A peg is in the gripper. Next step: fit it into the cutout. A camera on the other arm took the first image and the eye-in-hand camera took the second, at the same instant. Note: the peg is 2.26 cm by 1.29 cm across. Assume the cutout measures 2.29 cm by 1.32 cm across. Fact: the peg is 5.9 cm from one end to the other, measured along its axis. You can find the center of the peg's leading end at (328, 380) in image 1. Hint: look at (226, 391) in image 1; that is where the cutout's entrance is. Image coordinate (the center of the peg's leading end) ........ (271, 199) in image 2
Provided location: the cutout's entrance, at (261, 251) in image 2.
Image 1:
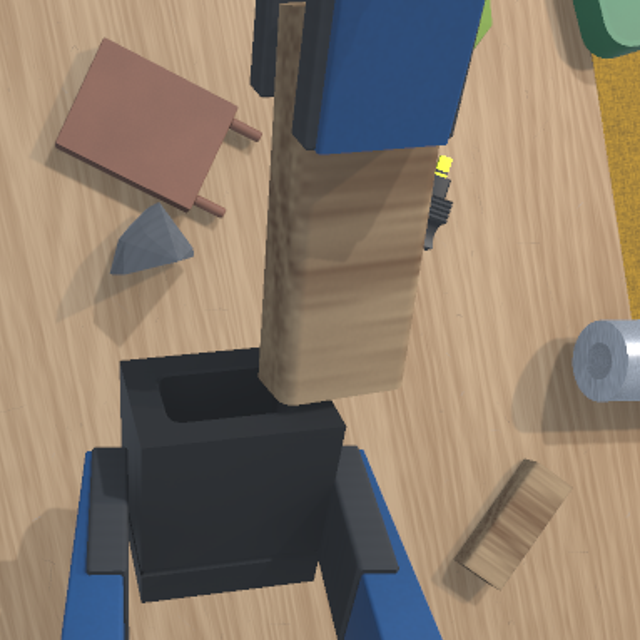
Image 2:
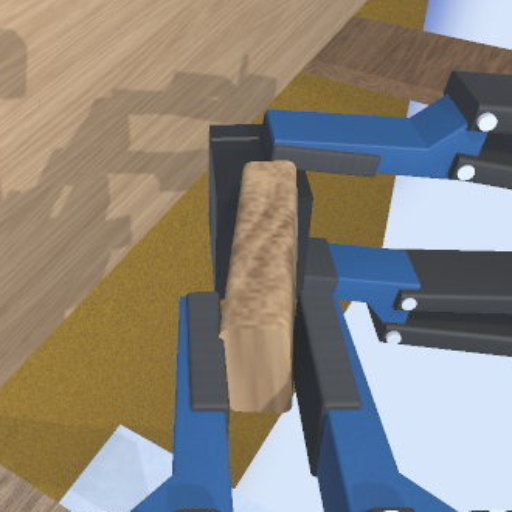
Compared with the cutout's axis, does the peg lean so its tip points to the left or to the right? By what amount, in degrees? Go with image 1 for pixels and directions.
3 deg right
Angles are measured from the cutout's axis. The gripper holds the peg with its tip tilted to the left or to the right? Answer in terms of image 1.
The tip is tilted to the right.
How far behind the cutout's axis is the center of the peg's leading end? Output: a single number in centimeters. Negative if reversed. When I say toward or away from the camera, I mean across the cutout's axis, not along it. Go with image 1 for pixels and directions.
0.53
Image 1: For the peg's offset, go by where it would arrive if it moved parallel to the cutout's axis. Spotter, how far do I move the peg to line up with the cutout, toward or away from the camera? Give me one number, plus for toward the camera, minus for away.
+5.3 mm
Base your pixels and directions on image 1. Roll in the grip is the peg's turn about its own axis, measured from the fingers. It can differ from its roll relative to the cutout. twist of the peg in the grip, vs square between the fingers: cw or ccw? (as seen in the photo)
ccw
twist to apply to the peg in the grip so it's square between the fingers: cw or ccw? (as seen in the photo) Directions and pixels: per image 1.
cw
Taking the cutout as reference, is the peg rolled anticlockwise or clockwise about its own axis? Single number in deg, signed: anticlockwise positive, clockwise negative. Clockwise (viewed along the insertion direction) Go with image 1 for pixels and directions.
6
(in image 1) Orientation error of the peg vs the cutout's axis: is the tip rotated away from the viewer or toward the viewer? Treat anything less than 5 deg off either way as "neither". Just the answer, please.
Toward
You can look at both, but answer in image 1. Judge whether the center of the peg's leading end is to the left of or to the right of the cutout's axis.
Right
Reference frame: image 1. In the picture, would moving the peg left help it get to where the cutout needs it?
Yes
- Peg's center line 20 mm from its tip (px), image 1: (340, 271)
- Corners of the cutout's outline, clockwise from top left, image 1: (155, 375), (278, 363), (301, 408), (169, 422)
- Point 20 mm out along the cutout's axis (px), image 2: (270, 301)
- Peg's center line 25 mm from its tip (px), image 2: (265, 260)
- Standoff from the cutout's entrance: 0.13 cm
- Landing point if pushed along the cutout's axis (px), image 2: (270, 196)
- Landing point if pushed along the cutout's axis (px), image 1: (327, 386)
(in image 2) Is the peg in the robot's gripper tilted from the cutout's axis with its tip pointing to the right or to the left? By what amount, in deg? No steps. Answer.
9 deg right
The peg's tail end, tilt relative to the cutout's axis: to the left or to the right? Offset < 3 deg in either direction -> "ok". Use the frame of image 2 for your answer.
Left
